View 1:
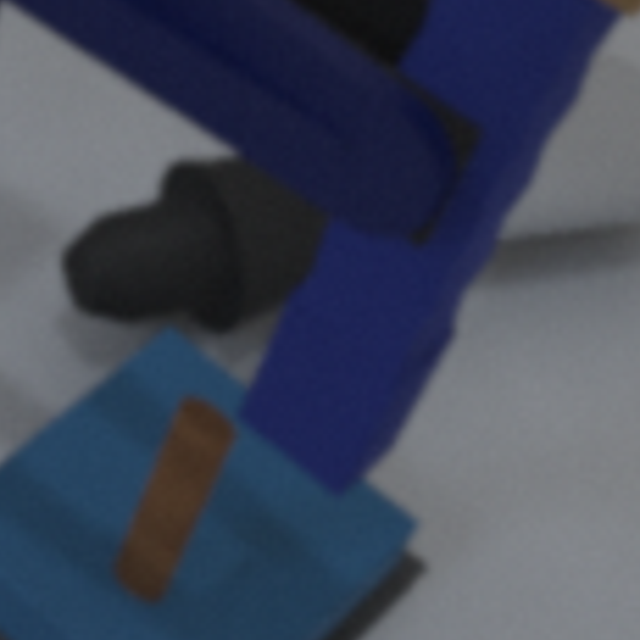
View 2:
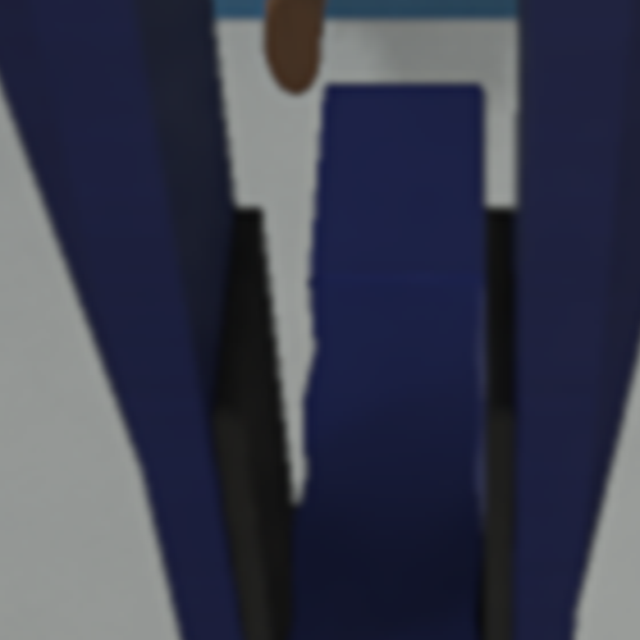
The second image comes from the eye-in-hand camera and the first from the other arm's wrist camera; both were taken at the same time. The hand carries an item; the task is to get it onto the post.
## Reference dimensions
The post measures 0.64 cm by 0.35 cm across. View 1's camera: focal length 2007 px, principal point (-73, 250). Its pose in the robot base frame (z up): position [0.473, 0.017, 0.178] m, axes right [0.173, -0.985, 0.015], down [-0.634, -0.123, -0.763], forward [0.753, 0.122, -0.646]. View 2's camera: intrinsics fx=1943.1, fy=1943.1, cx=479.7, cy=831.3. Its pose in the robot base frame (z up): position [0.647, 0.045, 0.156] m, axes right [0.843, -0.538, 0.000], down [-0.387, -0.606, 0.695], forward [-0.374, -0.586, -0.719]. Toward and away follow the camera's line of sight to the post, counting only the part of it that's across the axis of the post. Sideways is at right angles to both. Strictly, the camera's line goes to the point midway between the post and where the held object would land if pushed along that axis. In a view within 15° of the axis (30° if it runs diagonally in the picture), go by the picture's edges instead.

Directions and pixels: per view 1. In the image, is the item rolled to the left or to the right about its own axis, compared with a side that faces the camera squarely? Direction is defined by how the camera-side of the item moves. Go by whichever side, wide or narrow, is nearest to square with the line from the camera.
left
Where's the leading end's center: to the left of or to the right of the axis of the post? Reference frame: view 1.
right
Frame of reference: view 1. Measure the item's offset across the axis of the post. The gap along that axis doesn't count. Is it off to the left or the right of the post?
right
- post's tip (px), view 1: (208, 418)
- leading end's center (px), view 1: (314, 432)
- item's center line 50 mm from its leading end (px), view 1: (505, 49)
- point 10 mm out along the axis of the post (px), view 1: (236, 353)
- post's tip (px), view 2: (292, 48)
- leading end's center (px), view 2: (406, 169)
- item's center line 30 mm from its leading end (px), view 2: (394, 518)
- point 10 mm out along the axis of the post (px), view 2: (282, 153)
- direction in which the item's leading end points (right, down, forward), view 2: [0.00, -0.82, 0.57]
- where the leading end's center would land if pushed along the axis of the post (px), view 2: (407, 164)
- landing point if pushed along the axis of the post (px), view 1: (313, 435)
